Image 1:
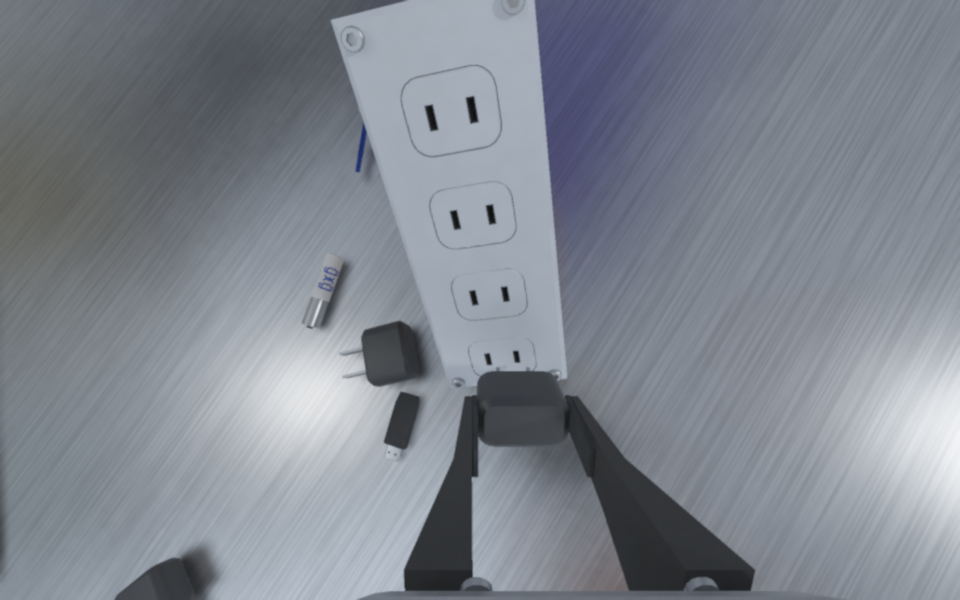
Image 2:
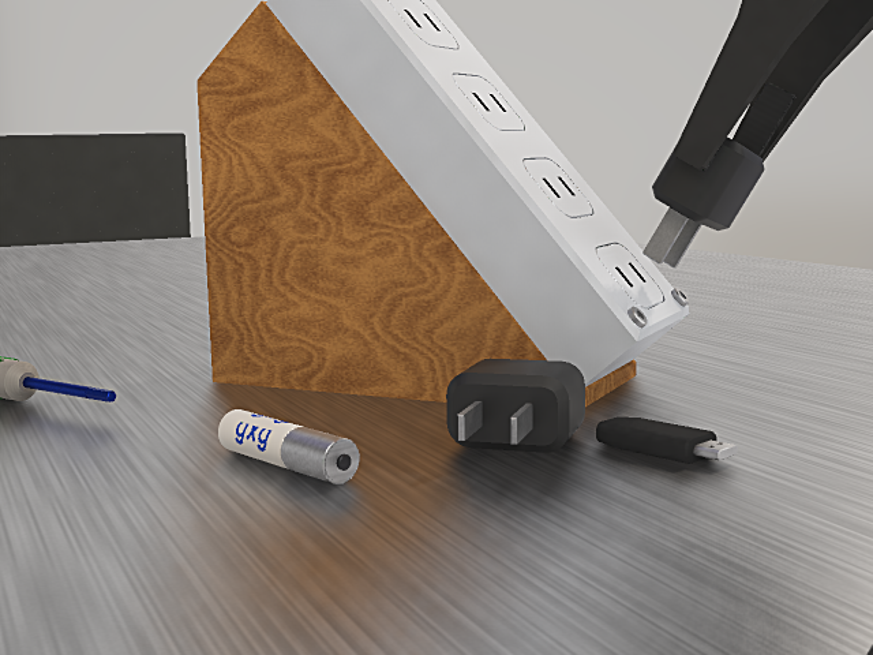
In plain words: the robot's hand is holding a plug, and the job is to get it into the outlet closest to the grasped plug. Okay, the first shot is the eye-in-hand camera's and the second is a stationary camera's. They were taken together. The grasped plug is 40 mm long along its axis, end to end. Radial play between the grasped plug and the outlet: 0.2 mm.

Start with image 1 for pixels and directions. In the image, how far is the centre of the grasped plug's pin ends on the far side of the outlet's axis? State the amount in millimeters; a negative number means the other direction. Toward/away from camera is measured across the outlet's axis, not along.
1.3
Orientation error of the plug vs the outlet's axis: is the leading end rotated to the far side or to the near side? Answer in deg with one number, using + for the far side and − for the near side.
21
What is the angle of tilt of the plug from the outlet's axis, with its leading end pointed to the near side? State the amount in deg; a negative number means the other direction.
-21
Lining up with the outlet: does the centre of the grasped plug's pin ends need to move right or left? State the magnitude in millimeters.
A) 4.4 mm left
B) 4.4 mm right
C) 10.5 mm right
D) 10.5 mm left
A
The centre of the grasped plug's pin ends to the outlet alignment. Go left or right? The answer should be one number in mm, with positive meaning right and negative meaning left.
-4.4
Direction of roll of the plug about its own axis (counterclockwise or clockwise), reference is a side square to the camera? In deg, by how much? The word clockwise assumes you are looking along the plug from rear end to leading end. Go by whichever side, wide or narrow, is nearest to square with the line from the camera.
13° clockwise
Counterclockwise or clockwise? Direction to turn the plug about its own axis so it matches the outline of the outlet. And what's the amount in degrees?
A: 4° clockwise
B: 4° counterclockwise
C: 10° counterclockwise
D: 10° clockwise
C
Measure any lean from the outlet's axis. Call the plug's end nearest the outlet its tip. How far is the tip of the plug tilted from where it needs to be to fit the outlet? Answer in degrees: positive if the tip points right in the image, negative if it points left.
-5°
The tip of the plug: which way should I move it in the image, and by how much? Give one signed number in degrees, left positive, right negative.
-5°
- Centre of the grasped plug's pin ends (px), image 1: (512, 373)
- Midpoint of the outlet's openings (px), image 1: (502, 358)
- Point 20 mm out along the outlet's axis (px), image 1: (501, 392)
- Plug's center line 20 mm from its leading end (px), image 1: (517, 396)
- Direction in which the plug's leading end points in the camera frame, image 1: [0.00, -0.25, 0.97]
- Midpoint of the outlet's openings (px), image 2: (630, 274)
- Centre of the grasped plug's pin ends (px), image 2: (658, 261)
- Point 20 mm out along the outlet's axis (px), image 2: (681, 230)
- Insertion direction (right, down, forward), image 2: [-0.66, 0.61, 0.44]
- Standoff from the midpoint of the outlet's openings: 7.9 mm
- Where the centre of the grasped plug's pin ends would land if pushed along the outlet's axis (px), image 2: (639, 278)
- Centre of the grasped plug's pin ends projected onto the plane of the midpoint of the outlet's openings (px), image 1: (512, 360)
